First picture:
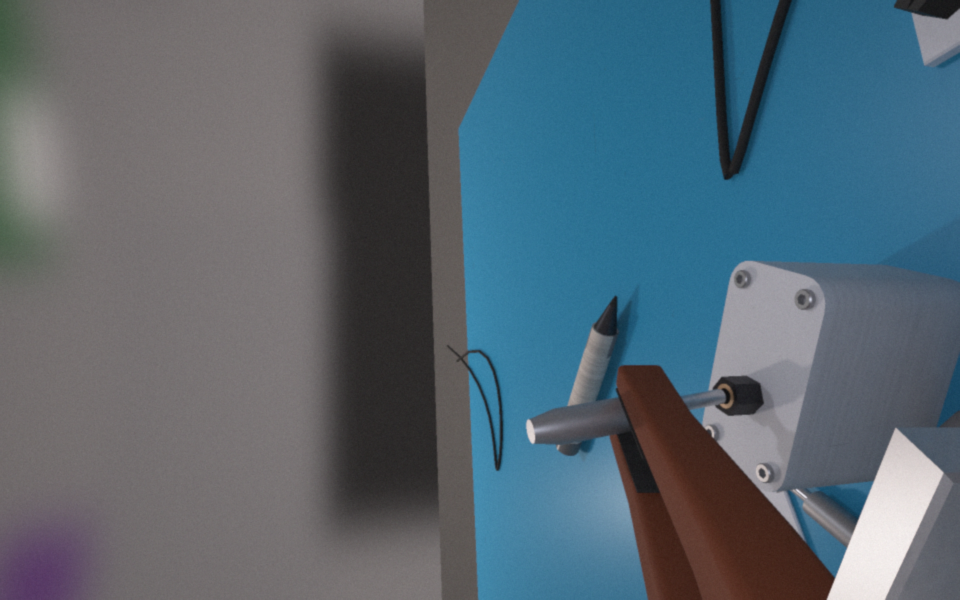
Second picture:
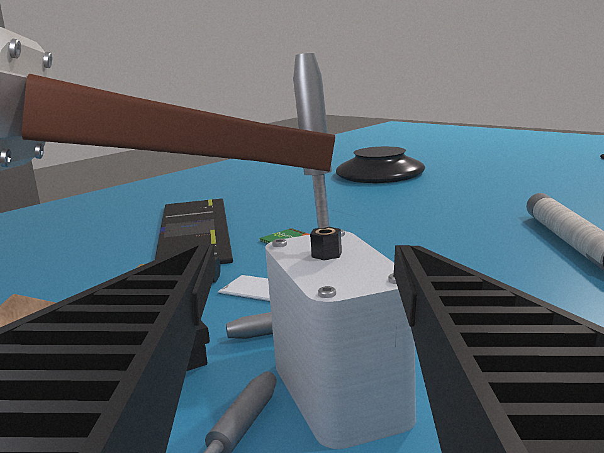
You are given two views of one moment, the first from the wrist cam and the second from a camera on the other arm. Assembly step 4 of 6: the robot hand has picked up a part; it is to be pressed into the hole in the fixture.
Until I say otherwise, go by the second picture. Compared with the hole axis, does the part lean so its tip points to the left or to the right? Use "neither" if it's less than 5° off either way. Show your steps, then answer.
Tip at (324, 228)
50 mm back along its center line: (306, 70)
If it were straight, that would be at (314, 69)
The difference has a component of 8.2 px to the left
At about 3.3 px/mm, that's 8.2 / 3.3 = 2.5 mm
Its back end leans asin(2.5 / 50) = 3° that way, so its tip points to the right
Final answer: neither
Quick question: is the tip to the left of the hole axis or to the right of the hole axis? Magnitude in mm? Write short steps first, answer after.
Tip at (324, 228), hole at (325, 231)
Gap along the axis ≈ 1.3 mm
Pushed straight in, it lands at (324, 231)
Its miss has a component of 1.2 px to the left
Scale that way ≈ 3.09 px/mm
Offset = 1.2 / 3.09 = 0.4 mm
Final answer: Left, 0.4 mm
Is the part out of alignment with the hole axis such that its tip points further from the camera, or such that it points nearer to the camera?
Nearer
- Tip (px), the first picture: (722, 396)
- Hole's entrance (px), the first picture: (724, 396)
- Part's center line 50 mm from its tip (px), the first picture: (548, 428)
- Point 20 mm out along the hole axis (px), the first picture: (660, 399)
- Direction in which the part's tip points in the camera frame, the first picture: [0.96, -0.12, 0.24]
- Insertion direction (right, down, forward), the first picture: [0.96, 0.01, 0.27]
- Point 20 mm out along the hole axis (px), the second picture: (321, 171)
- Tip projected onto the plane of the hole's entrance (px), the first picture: (726, 395)
